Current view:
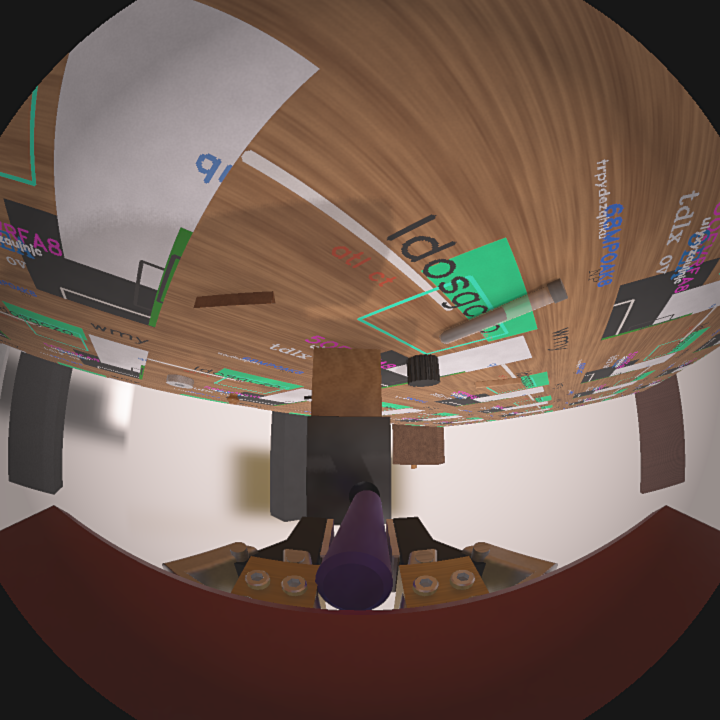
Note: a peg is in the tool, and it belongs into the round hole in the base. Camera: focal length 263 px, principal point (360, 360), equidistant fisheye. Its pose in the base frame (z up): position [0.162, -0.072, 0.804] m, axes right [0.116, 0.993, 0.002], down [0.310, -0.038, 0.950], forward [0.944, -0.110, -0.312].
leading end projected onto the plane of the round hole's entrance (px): (364, 499)
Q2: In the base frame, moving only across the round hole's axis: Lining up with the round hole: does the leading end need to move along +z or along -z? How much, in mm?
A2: 2 mm -z
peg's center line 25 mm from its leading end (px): (365, 512)
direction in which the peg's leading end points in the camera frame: [0.05, 0.35, 0.94]
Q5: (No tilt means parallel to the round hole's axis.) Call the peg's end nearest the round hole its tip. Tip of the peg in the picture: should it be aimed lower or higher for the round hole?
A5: higher
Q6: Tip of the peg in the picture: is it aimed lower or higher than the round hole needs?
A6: lower
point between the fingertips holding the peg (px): (359, 537)
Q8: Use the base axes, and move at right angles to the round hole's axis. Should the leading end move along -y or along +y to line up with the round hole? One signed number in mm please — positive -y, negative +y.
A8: 0
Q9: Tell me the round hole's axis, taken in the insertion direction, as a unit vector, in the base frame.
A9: [0.98, -0.22, 0.00]
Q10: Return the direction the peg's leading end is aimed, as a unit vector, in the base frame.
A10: [1.00, -0.06, 0.04]
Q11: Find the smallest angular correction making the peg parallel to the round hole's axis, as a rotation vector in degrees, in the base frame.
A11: [0, 2, -9]
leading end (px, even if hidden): (366, 503)
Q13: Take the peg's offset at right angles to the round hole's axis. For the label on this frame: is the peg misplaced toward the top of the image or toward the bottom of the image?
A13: Bottom
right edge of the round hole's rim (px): (379, 495)
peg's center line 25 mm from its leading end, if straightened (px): (373, 514)
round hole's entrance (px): (364, 496)
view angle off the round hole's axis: 13.4 deg
